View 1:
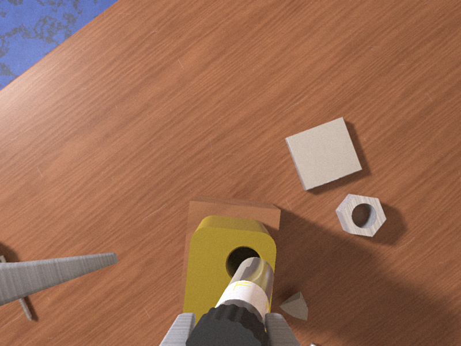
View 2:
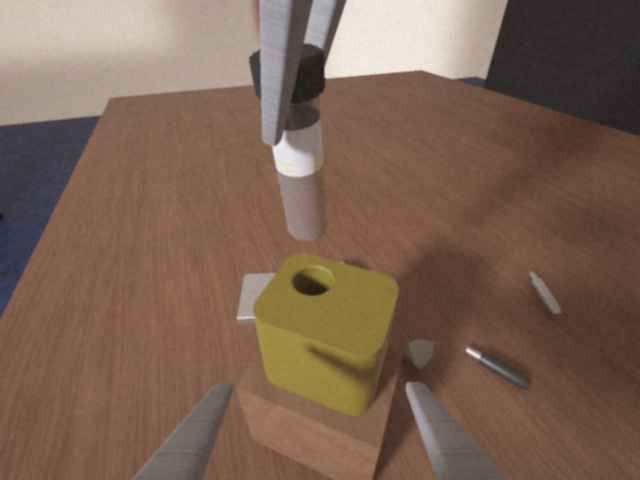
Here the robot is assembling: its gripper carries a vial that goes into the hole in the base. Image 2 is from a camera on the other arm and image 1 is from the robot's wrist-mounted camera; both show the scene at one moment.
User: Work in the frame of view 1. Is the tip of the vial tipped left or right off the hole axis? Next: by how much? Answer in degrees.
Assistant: 11° right
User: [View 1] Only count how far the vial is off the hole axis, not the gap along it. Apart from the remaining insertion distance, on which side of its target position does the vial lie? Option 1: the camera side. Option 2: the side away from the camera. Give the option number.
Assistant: 1
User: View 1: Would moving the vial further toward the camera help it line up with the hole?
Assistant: No
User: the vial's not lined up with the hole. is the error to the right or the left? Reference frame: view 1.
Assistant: to the right
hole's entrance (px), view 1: (244, 264)
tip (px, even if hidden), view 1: (255, 275)
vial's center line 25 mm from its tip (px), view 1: (248, 295)
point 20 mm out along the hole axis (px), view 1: (246, 276)
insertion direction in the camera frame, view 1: [0.00, 0.01, 1.00]
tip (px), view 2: (307, 227)
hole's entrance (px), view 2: (312, 279)
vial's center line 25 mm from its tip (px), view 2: (302, 180)
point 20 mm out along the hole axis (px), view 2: (311, 246)
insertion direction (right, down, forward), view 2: [0.01, 0.79, 0.61]
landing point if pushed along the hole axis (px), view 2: (309, 273)
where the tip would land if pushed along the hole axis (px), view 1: (251, 259)
